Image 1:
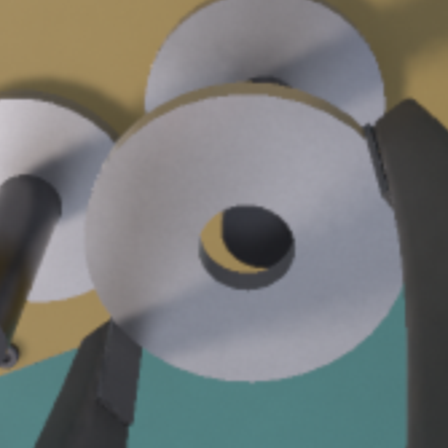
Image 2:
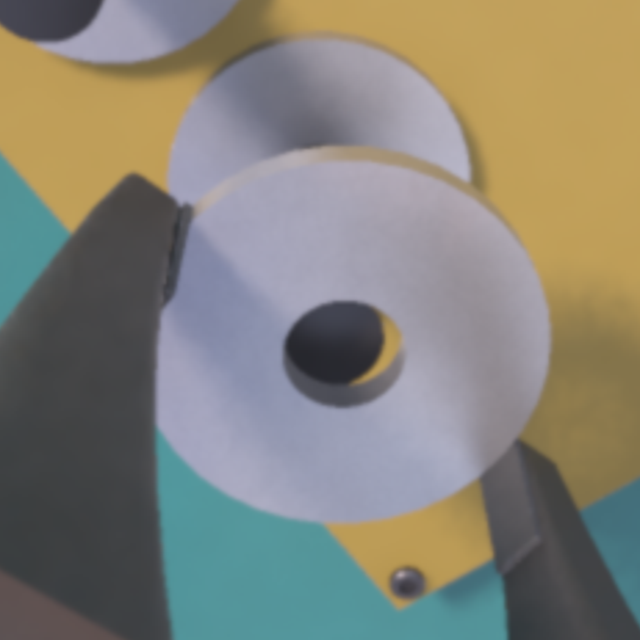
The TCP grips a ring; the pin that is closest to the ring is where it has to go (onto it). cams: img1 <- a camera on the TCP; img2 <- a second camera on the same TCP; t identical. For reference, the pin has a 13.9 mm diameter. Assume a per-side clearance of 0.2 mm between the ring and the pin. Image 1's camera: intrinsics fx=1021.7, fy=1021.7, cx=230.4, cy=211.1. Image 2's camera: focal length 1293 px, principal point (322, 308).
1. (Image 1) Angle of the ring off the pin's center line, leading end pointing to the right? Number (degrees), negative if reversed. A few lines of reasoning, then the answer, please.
Leading end at (247, 231)
10 mm back along its center line: (246, 264)
If it were straight, that would be at (246, 264)
The difference has a component of 0.0 px to the right
At about 7.02 px/mm, that's 0.0 / 7.02 = 0.0 mm
Its back end leans asin(0.0 / 10) = 0° that way
Answer: 0
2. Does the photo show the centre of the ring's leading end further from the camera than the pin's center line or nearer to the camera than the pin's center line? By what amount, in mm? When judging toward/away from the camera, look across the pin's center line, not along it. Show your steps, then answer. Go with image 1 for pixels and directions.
Image 1: leading end at (247, 231), pin at (265, 230)
Image 2: leading end at (342, 333), pin at (328, 339)
Let g be the gap along the axis, d the offset away from image 1's camera, and s the offset to the right in image 1
s ≈ -2.7 mm
In image 1 it looks 0.1 mm out along the axis: 0.47 g + 0.88 d + 0.02 s = 0.1
In image 2 it looks 1.6 mm across the axis (right is positive): -0.99 d + 0.14 s = 1.6
Solving: g = 4.1 mm, d = -2.0 mm
Answer: 2.0 mm nearer
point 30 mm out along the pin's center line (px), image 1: (265, 339)
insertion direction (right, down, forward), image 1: [0.03, -0.46, 0.89]
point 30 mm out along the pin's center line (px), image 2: (337, 477)
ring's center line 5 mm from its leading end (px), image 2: (343, 353)
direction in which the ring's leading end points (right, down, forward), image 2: [-0.02, -0.45, 0.89]
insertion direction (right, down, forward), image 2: [-0.02, -0.45, 0.89]
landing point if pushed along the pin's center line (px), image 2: (340, 317)
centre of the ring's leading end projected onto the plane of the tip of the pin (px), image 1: (247, 218)
